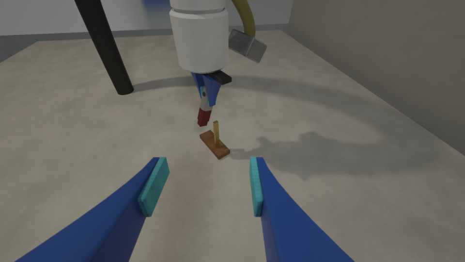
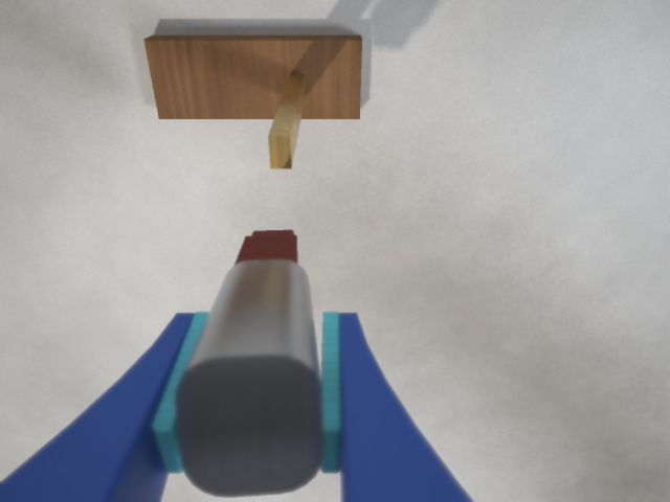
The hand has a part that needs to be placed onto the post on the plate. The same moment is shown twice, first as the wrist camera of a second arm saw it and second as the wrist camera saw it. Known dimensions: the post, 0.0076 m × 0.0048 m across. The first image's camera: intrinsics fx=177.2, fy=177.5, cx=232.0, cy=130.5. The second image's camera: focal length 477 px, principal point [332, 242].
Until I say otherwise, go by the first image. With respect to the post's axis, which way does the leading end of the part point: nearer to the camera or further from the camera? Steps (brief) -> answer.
If it were straight, the part would be seen about 49° from end-on
It's seen about 53° from end-on
Its back end leans 53 - 49 = 4° further from the camera, so its leading end points nearer to the camera
Answer: nearer

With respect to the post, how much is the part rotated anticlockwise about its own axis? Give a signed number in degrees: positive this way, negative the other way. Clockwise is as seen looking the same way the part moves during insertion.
0

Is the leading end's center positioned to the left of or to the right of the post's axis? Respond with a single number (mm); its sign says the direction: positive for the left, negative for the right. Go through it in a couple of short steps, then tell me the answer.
Leading end at [202, 124], post at [215, 121]
Gap along the axis ≈ 5.1 mm
Pushed straight on, it lands at [202, 126]
Its miss has a component of 13.7 px to the left
Scale that way ≈ 0.62 px/mm
Offset = 13.7 / 0.62 = 22.1 mm
Answer: 22.1

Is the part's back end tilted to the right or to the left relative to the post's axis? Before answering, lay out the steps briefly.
Leading end at [202, 124]
30 mm back along its center line: [205, 108]
If it were straight, that would be at [199, 109]
The difference has a component of 5.9 px to the right
At about 0.69 px/mm, that's 5.9 / 0.69 = 8.6 mm
Its back end leans asin(8.6 / 30) = 17° that way, so its leading end points to the left
Answer: right

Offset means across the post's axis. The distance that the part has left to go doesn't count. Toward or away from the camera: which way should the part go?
Away from the camera

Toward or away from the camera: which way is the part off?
Toward the camera

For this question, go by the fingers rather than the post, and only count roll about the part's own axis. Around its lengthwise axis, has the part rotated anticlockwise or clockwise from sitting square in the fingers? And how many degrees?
anticlockwise, 1 degree
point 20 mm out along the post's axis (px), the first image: [215, 112]
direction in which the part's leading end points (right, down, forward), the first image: [-0.29, 0.76, 0.58]
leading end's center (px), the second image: [274, 255]
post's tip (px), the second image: [280, 152]
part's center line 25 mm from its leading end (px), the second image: [269, 292]
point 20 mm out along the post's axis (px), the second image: [269, 191]
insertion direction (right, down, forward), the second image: [0.00, -0.52, 0.86]
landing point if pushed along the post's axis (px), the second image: [276, 244]
